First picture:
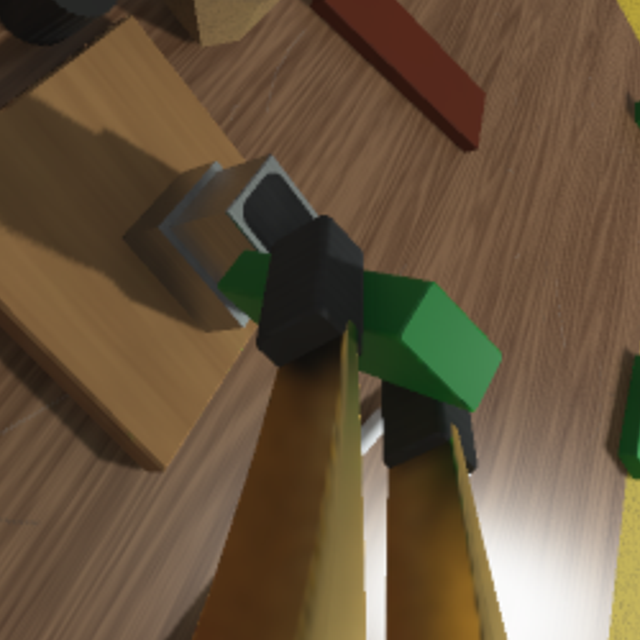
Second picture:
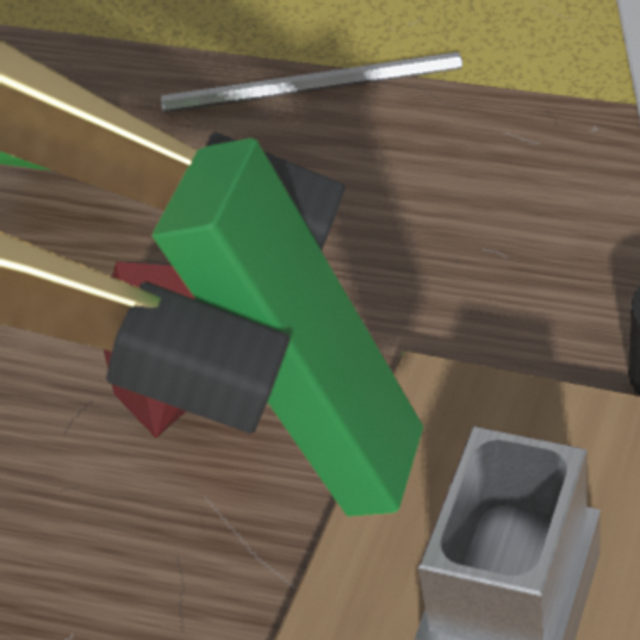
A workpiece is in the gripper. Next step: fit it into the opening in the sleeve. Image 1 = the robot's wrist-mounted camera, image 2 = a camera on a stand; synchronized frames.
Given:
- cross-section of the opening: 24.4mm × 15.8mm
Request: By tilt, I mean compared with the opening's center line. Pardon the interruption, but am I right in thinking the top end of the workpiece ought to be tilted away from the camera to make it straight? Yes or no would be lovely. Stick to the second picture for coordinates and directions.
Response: No
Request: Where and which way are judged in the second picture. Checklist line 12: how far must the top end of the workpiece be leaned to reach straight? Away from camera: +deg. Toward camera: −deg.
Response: -9°
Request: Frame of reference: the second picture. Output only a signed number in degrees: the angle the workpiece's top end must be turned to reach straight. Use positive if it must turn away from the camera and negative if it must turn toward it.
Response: -9
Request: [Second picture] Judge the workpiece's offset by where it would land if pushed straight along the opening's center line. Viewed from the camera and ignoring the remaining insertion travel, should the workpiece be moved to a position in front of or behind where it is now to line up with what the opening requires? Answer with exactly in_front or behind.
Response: in_front
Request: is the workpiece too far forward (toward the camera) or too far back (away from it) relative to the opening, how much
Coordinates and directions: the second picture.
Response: too far back, 6.8 mm
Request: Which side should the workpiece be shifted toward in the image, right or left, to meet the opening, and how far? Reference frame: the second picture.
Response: Right, 17.7 mm
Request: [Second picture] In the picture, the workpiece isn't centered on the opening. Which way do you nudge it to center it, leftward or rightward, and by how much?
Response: Rightward, 17.7 mm
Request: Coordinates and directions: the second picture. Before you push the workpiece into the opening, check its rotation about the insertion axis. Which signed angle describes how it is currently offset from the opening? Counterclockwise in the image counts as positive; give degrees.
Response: +6°
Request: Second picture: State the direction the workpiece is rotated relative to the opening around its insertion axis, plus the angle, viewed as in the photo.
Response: counterclockwise, 6°
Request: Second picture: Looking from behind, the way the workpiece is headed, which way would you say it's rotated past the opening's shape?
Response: Counterclockwise.
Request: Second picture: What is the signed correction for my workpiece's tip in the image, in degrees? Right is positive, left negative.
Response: -16°
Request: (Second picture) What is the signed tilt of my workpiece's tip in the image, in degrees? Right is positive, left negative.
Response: 16°
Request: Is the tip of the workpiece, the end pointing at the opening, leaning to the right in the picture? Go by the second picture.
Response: Yes
